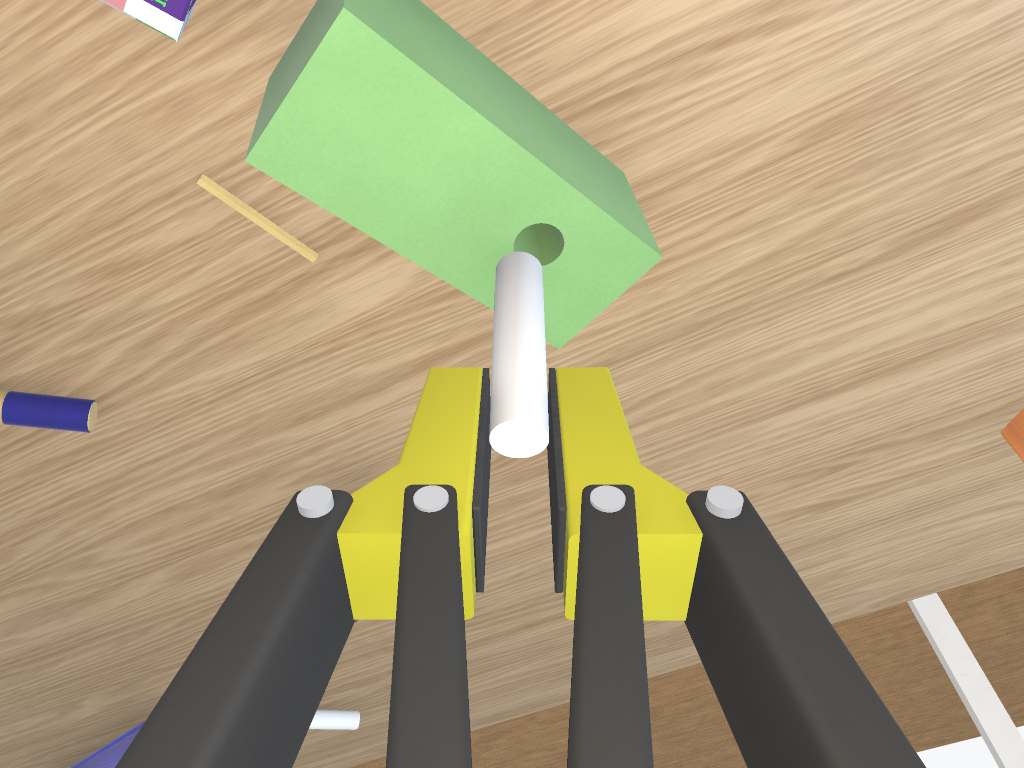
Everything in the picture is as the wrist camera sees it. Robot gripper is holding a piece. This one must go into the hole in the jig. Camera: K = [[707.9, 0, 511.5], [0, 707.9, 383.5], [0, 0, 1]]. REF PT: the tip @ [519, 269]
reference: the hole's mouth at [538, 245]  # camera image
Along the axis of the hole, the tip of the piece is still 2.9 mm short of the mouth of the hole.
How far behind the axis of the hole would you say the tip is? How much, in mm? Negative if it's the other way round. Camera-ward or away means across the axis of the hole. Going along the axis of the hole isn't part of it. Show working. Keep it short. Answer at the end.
Tip at [519, 269], hole at [538, 245]
Gap along the axis ≈ 2.9 mm
Pushed straight in, it lands at [517, 261]
Its miss has a component of 10.4 px away from the viewer
Scale that way ≈ 3.69 px/mm
Offset = 10.4 / 3.69 = 2.8 mm
Answer: 2.8
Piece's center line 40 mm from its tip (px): [519, 400]
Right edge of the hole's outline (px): [563, 239]
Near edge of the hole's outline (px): [534, 224]
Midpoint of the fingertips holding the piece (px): [519, 406]
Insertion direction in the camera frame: [-0.12, -0.71, 0.70]
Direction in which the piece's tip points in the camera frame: [0.01, -0.71, 0.70]
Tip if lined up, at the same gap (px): [540, 253]
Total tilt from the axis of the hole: 7°
